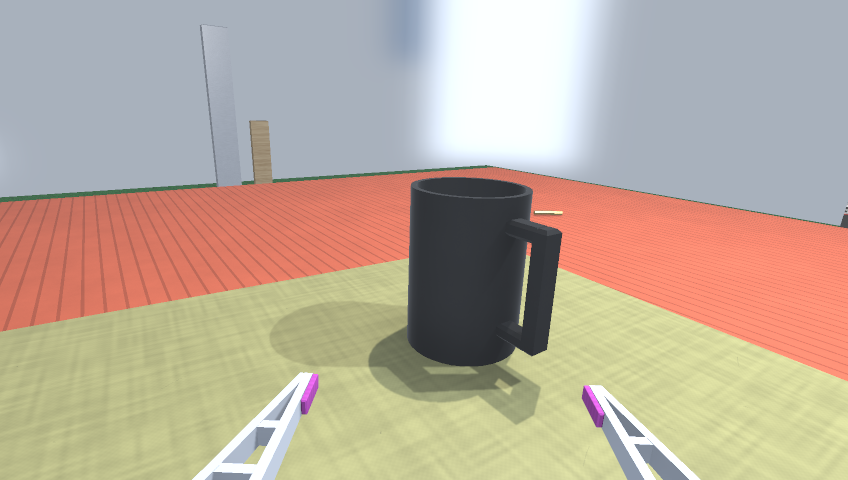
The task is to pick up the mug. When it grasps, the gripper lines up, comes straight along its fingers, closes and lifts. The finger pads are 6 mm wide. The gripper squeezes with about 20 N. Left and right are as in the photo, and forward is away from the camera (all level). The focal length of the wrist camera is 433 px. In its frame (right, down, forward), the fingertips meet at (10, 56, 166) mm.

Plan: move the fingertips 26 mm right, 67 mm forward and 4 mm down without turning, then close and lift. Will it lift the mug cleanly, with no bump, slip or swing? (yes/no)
no
